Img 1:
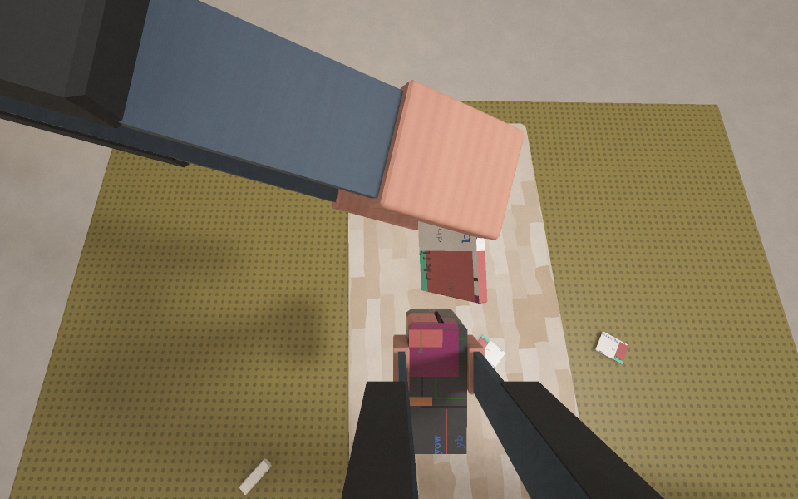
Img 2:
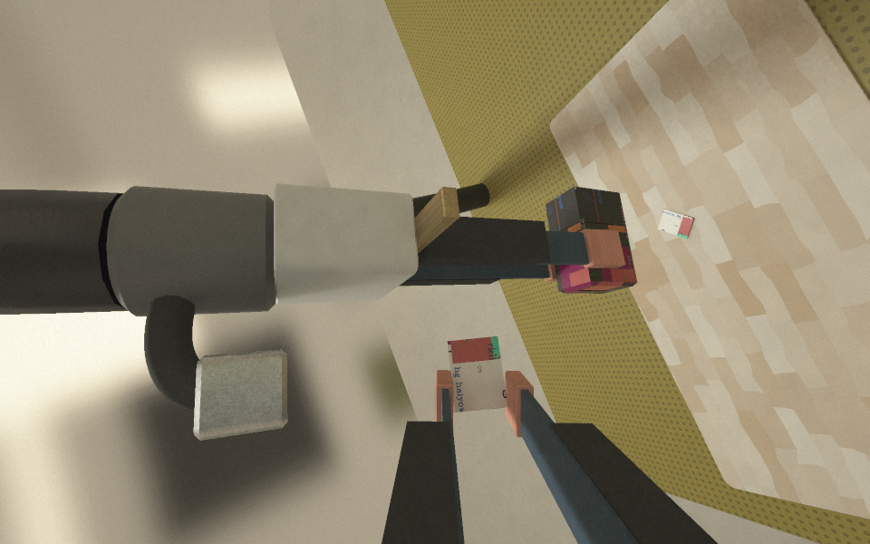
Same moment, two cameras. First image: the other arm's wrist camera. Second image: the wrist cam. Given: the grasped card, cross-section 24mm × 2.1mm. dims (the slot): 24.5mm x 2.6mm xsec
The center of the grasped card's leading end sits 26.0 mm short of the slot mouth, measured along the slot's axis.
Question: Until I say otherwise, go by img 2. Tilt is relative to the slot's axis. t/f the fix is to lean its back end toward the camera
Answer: false

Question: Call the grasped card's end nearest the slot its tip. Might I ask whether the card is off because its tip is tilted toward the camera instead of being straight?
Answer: No

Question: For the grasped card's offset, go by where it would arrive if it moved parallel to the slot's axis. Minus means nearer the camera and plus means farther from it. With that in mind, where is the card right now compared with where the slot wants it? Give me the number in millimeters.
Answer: -61.3 mm

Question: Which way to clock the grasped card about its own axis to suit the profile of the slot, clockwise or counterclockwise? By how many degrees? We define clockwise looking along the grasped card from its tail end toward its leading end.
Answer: 25° clockwise

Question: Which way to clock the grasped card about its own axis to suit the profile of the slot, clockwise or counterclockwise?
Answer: Clockwise

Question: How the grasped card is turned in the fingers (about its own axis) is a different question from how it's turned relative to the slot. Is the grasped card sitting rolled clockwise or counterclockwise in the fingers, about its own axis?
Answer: Counterclockwise

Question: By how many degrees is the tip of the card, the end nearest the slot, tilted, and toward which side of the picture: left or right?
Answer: 2° to the left

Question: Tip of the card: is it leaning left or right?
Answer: Left.

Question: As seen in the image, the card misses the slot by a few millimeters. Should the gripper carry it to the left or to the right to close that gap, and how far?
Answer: To the right, 64.8 mm

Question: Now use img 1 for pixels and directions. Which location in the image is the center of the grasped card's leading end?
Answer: [450, 295]

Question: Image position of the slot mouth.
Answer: [438, 316]

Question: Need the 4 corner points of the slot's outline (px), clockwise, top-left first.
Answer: [432, 311], [437, 311], [444, 323], [438, 323]

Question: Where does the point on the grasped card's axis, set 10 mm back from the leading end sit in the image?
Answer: [448, 253]

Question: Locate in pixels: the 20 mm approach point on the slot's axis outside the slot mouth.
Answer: [438, 276]

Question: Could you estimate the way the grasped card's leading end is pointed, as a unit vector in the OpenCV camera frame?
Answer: [0.05, 1.00, 0.02]

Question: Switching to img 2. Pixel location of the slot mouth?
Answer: [593, 290]

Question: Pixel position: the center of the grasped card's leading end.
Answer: [472, 338]

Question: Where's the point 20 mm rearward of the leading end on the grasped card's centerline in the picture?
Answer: [477, 382]

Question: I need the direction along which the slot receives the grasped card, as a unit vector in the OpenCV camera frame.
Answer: [-0.06, -0.97, 0.24]

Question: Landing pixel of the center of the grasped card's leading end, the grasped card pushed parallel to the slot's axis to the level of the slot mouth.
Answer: [467, 285]

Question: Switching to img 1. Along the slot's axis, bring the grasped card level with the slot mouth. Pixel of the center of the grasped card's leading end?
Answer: [449, 404]
